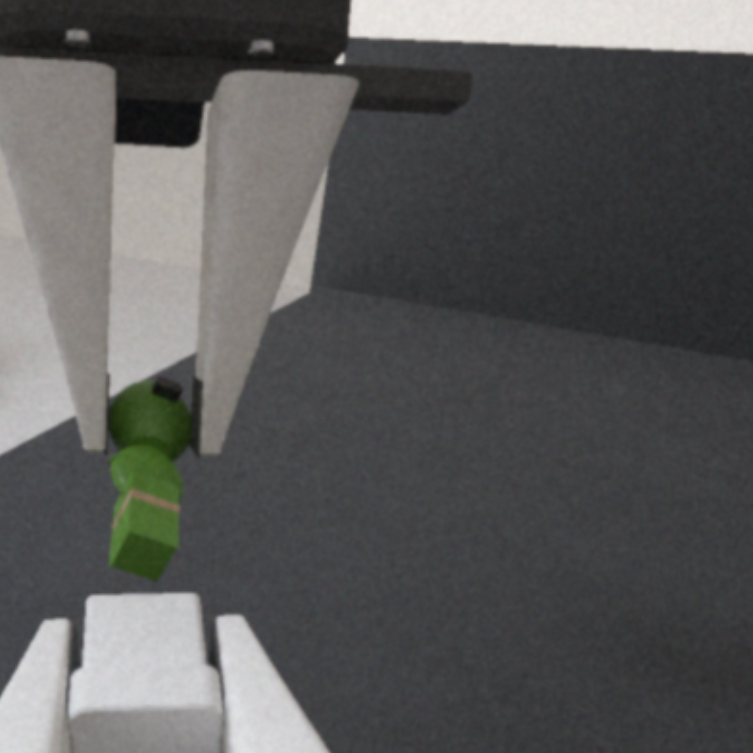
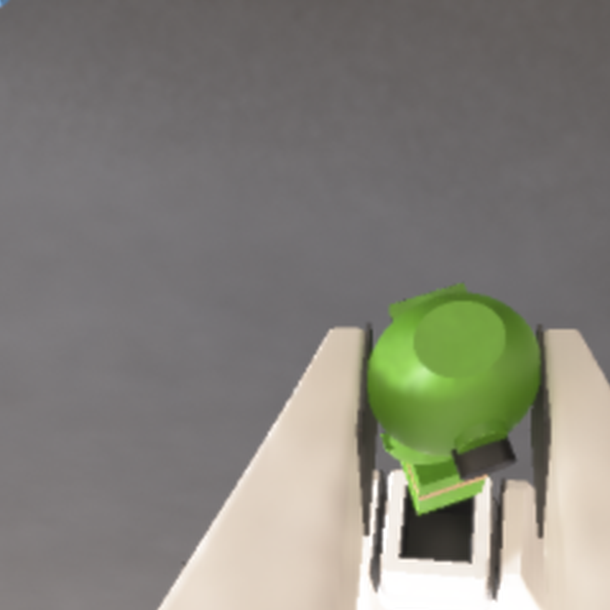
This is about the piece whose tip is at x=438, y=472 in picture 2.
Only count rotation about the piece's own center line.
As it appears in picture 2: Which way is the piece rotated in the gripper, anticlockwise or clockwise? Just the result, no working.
anticlockwise

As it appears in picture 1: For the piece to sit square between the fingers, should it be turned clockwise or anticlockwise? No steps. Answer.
anticlockwise

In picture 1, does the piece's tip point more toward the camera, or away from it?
toward
